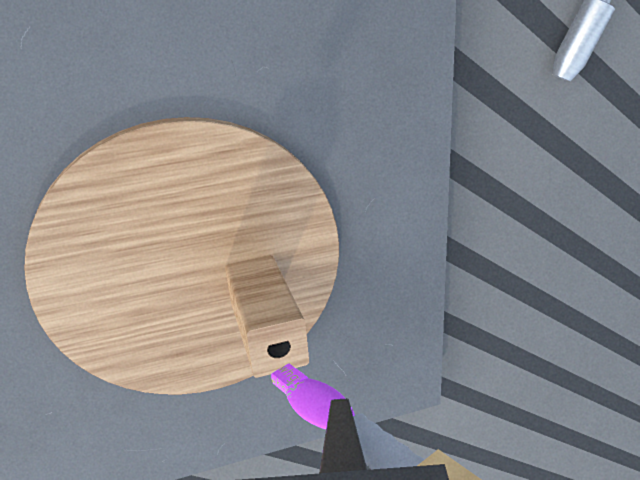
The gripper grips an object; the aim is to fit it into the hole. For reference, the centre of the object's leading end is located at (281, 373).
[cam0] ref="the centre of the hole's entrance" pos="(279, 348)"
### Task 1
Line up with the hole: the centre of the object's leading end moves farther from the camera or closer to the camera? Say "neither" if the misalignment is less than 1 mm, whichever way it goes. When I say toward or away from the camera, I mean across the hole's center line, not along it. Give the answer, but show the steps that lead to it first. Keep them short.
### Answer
Tip at (281, 373), hole at (279, 348)
Gap along the axis ≈ 11.8 mm
Pushed straight in, it lands at (272, 349)
Its miss has a component of 1.5 px closer to the camera
Scale that way ≈ 2.59 px/mm
Offset = 1.5 / 2.59 = 0.6 mm
So: neither

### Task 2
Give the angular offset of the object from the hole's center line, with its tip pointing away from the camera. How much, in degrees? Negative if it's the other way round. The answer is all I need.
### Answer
5

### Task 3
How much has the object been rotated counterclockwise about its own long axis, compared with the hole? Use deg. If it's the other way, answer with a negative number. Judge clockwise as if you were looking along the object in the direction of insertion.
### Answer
5

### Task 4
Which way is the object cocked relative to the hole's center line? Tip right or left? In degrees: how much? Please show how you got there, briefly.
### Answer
Tip at (281, 373)
30 mm back along its center line: (344, 422)
If it were straight, that would be at (310, 450)
The difference has a component of 41.3 px right
At about 4.12 px/mm, that's 41.3 / 4.12 = 10.0 mm
Its rear end leans asin(10.0 / 30) = 19° that way, so its tip points left
So: 19° left
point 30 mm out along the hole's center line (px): (305, 415)
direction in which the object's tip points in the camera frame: [-0.56, -0.22, 0.80]
